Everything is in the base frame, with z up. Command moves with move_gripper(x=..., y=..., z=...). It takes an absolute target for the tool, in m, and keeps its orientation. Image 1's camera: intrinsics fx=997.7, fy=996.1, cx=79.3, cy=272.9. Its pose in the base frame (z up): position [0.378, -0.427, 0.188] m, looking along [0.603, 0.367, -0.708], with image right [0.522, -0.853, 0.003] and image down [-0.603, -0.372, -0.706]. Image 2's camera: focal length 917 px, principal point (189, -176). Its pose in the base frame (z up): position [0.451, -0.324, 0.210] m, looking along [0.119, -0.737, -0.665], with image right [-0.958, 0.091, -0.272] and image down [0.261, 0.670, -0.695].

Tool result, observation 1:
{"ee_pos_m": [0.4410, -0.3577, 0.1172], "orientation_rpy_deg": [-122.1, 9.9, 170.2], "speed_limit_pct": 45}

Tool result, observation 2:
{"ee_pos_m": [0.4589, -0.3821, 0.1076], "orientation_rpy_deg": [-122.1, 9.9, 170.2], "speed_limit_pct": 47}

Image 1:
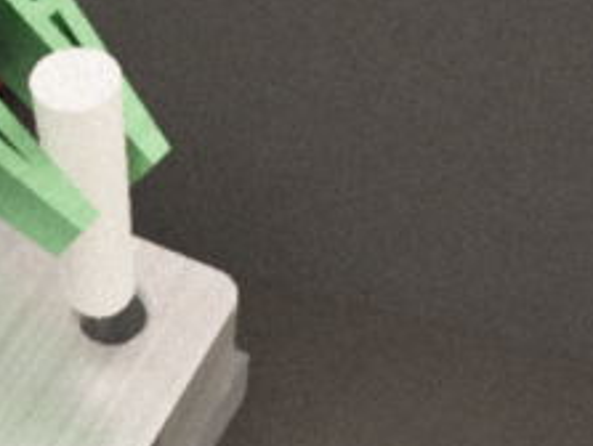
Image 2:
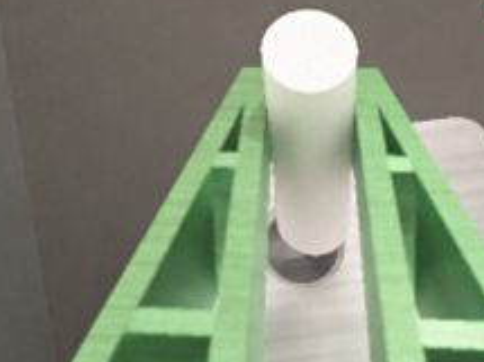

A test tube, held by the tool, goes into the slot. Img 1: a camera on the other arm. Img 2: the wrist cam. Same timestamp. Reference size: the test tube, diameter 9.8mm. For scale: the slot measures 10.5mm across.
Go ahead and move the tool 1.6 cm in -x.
move_gripper(x=0.4429, y=-0.3821, z=0.1076)
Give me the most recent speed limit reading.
47%
